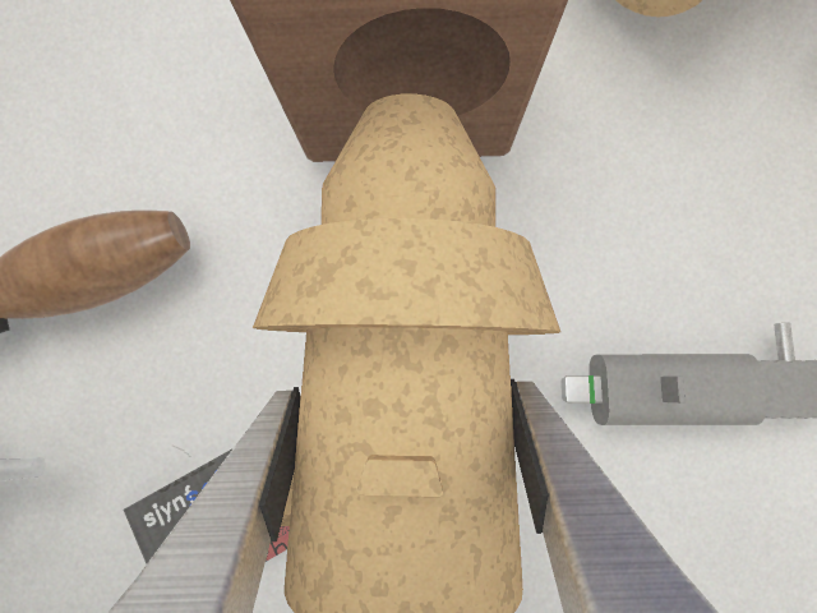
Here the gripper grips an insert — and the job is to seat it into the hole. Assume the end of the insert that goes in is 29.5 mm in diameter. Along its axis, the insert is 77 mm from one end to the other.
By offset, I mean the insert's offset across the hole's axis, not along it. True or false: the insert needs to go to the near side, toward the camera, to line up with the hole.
True
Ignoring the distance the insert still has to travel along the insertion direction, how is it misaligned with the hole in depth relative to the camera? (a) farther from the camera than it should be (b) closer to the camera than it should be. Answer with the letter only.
a
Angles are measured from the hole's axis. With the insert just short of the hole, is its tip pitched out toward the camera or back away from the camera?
Out toward the camera
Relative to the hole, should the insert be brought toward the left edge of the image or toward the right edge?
It should be brought toward the right edge.
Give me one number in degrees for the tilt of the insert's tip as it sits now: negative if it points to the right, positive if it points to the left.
-2°
